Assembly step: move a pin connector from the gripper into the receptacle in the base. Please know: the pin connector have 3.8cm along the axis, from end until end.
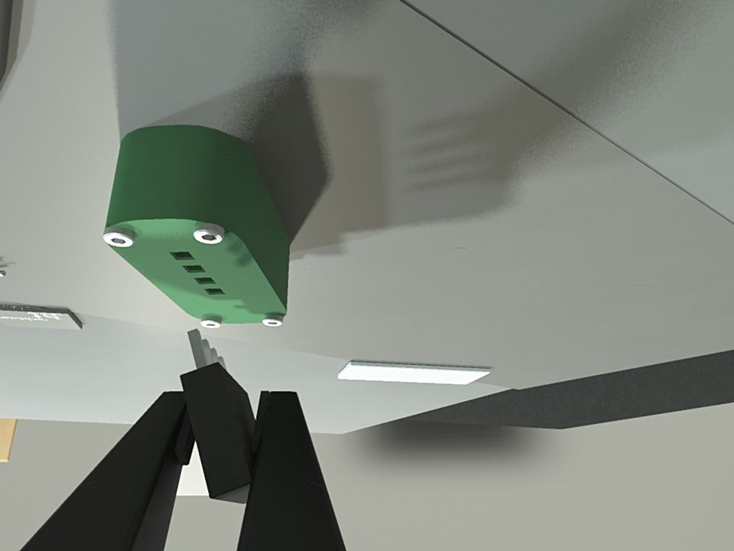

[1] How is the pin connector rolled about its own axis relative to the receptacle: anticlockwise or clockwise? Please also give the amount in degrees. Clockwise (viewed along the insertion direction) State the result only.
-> clockwise, 4°
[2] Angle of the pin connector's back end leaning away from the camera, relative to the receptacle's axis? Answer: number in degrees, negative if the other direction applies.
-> -8
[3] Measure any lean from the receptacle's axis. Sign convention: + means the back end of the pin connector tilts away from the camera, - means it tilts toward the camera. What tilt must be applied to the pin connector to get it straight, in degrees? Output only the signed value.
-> +8
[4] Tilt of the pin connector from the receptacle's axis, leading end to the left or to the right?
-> left
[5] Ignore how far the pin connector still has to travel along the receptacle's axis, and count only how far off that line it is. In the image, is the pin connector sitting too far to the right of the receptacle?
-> Yes
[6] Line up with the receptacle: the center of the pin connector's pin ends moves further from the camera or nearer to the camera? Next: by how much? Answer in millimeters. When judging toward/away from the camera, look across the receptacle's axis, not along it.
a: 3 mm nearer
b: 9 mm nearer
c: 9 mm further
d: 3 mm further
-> b
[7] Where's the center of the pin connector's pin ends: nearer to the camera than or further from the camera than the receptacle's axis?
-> further
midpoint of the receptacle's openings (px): [199, 275]
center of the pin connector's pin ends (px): [206, 346]
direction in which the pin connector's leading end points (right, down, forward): [-0.35, -0.86, 0.38]
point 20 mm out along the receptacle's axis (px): [191, 352]
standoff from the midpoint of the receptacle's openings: 16 mm
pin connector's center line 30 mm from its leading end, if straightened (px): [194, 468]
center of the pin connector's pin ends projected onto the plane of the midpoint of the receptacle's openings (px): [212, 288]
